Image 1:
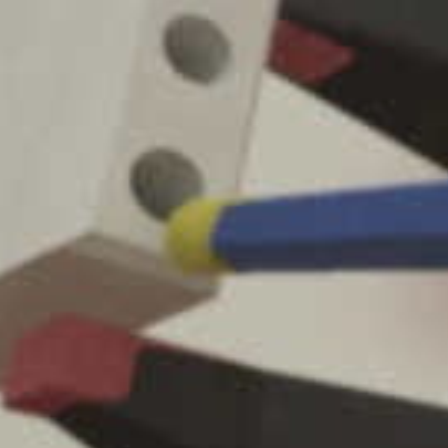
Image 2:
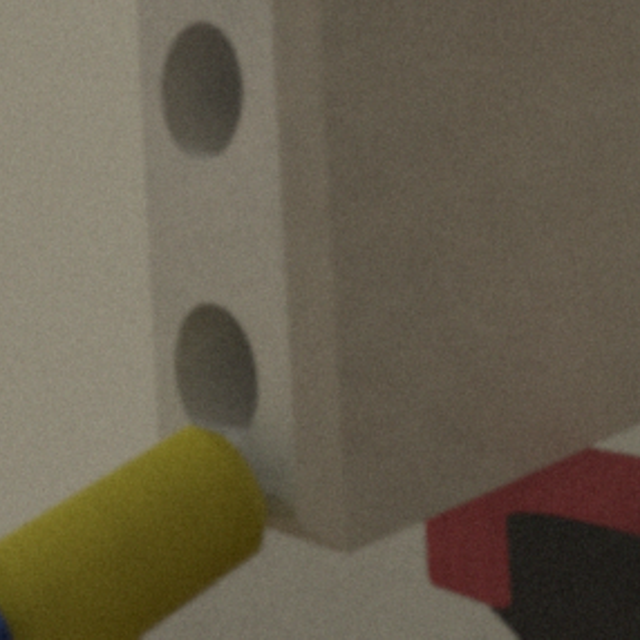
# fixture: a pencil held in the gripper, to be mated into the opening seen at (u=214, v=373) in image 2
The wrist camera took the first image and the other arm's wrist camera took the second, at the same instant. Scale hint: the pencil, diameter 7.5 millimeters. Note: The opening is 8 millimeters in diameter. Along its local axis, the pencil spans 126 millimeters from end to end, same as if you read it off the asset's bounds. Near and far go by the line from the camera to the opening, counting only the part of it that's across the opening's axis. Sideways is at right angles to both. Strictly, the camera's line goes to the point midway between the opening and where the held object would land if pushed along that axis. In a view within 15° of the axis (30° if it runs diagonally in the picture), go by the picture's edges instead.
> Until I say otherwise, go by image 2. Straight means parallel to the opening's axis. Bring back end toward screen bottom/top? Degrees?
Toward screen top, 15°
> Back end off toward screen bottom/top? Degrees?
Toward screen bottom, 15°
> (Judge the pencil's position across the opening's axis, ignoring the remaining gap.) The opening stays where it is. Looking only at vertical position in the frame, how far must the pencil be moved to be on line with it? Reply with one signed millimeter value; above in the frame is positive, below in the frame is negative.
+6 mm
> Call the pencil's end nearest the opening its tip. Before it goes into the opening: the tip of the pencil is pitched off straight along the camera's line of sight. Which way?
Toward the lens
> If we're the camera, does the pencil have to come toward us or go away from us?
away from us
